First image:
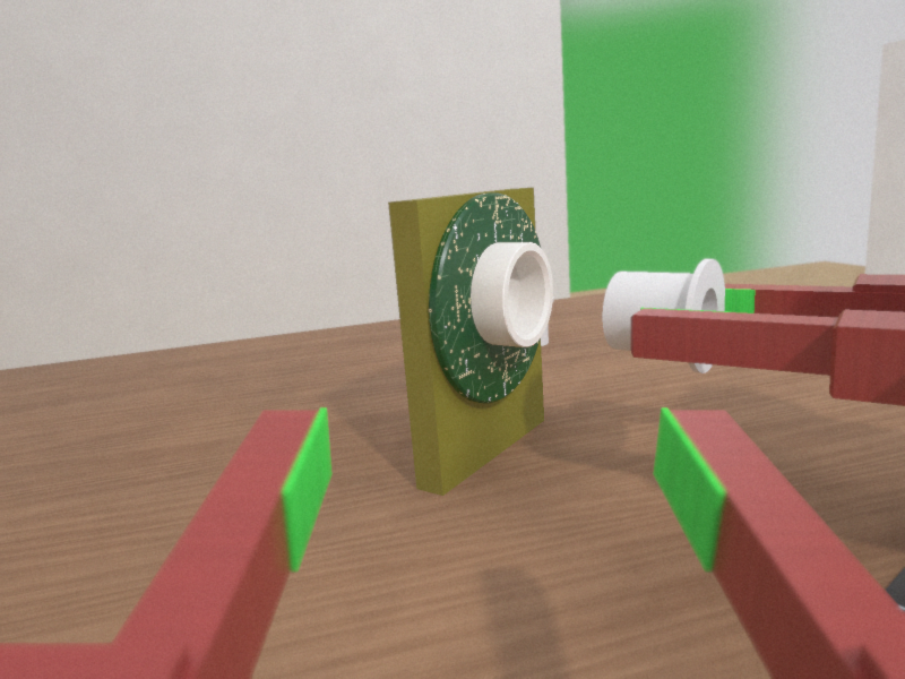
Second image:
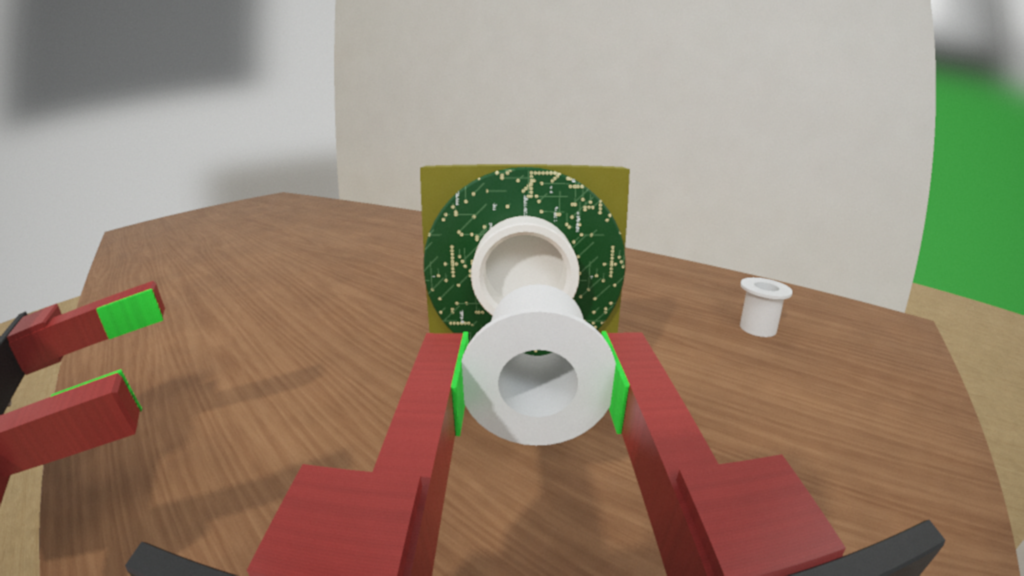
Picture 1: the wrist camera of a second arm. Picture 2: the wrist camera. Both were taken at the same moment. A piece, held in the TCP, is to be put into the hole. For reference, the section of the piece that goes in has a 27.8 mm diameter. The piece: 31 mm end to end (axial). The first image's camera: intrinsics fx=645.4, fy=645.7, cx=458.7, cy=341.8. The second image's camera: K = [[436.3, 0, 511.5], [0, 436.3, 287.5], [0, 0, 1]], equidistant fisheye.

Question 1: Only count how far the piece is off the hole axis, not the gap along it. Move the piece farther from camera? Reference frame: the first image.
No
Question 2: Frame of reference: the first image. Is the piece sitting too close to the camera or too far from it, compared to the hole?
Too far
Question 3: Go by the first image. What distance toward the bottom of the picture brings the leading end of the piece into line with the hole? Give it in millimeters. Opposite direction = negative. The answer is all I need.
-4
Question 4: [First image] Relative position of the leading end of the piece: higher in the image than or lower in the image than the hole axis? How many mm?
Lower, 4 mm
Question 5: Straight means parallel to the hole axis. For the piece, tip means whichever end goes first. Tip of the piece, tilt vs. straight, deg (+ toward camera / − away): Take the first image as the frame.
-3°
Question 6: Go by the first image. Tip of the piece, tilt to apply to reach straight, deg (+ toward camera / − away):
3°
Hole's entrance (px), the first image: (530, 295)
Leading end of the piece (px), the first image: (619, 310)
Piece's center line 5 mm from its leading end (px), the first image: (632, 311)
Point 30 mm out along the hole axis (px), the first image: (604, 298)
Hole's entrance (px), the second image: (525, 276)
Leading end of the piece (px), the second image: (537, 328)
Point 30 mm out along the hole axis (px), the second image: (528, 308)
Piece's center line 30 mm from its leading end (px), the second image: (538, 382)
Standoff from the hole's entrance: 34 mm
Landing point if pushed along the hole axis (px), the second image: (532, 289)
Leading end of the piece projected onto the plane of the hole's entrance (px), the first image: (534, 306)
